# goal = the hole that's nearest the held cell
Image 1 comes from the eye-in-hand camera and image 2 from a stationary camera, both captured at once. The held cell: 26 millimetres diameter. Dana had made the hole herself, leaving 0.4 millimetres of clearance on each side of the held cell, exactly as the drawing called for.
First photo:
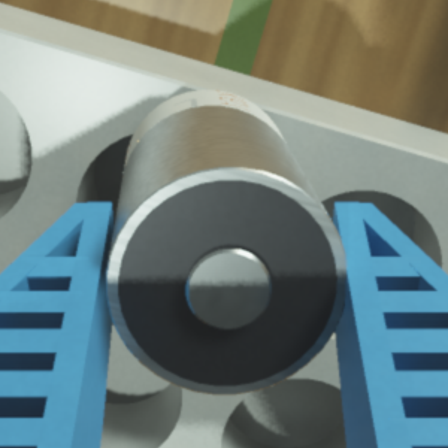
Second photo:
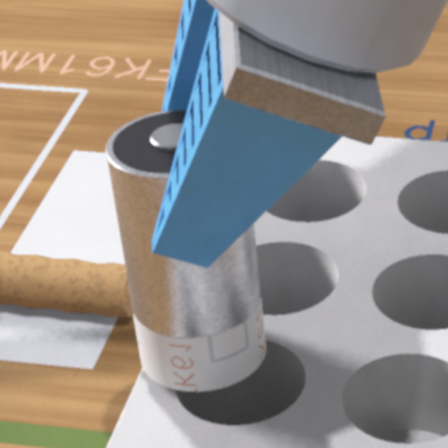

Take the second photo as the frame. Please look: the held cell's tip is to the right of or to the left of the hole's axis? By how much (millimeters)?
left, 7 mm
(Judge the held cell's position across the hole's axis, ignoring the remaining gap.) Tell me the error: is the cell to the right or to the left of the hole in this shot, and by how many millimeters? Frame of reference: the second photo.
To the left, 7 millimeters
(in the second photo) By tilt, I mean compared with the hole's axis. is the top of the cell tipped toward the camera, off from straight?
no
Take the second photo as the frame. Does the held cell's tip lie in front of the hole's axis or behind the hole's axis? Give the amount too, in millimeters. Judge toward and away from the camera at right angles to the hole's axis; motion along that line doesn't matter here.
behind, 8 mm
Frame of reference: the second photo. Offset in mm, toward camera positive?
-8 mm
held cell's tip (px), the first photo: (207, 170)
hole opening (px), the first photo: (158, 211)
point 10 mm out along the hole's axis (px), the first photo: (153, 230)
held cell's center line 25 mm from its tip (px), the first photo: (215, 216)
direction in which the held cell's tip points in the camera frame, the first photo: [-0.06, -0.26, 0.96]
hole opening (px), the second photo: (240, 380)
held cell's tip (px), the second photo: (203, 353)
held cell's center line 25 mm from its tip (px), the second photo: (190, 253)
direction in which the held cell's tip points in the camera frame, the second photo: [0.03, 0.79, 0.61]
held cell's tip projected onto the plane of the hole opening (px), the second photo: (204, 358)
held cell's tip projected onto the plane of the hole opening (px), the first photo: (207, 168)
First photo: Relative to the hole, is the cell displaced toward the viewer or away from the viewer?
Toward the viewer
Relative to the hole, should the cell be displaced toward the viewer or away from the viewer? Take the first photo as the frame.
Away from the viewer
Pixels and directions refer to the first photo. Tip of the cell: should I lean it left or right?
Right.
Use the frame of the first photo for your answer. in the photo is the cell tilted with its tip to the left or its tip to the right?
left
